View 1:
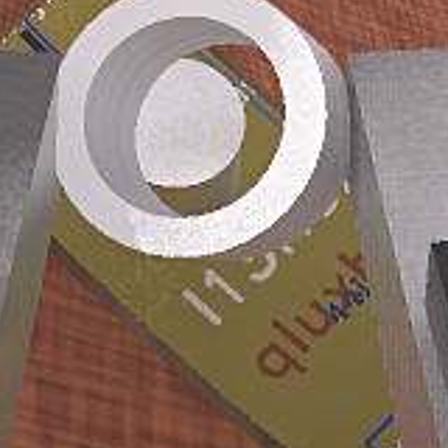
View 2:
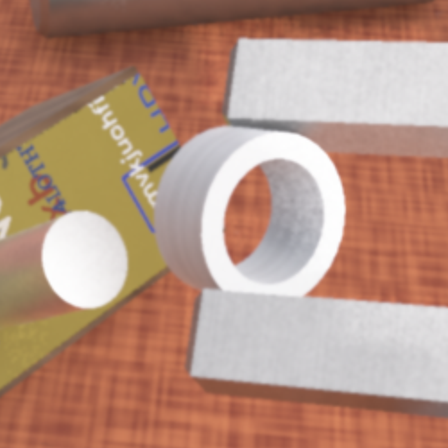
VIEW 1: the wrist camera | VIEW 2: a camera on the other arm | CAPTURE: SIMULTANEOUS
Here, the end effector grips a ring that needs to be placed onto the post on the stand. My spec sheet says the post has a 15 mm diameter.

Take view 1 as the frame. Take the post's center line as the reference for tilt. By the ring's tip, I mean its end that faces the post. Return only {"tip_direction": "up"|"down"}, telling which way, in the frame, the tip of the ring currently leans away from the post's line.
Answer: {"tip_direction": "up"}

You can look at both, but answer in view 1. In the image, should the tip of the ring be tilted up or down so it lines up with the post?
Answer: down

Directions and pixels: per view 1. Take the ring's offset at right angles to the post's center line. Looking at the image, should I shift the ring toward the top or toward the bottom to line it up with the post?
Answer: Shift it toward the top of the image.

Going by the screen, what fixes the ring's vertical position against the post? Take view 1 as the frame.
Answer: Bring it higher

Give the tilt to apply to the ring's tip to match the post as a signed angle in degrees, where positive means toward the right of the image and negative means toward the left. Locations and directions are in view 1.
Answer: -17.8°

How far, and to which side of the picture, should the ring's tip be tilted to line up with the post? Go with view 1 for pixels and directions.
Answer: 17.8° to the left
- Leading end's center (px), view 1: (226, 134)
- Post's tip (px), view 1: (175, 121)
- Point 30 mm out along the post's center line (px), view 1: (167, 50)
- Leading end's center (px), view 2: (223, 210)
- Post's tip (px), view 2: (85, 259)
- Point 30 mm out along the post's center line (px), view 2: (198, 224)
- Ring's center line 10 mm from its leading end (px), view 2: (266, 219)
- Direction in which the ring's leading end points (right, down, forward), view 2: [-0.50, -0.19, 0.84]
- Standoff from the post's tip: 25 mm
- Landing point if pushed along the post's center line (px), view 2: (127, 240)
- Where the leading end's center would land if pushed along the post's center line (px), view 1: (223, 179)
